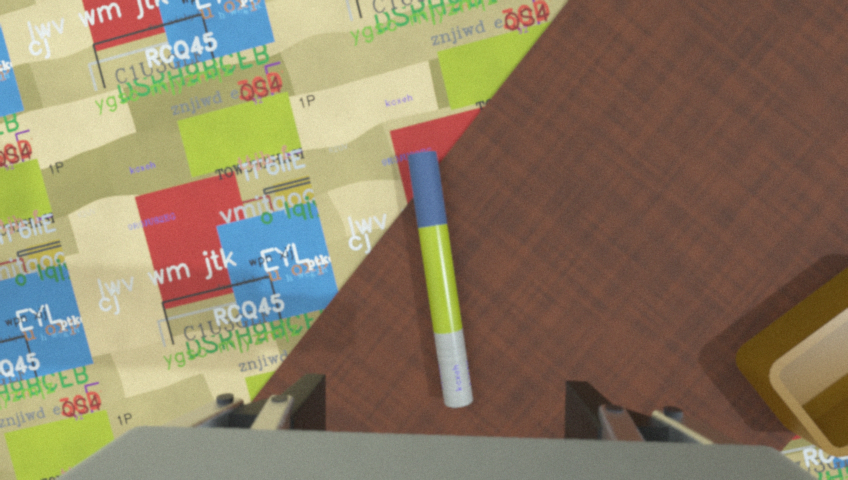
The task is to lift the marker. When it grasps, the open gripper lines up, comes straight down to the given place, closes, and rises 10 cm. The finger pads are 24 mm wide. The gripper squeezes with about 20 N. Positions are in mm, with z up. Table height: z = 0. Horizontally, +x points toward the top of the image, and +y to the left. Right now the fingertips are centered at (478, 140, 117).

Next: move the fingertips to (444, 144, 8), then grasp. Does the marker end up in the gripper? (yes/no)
yes
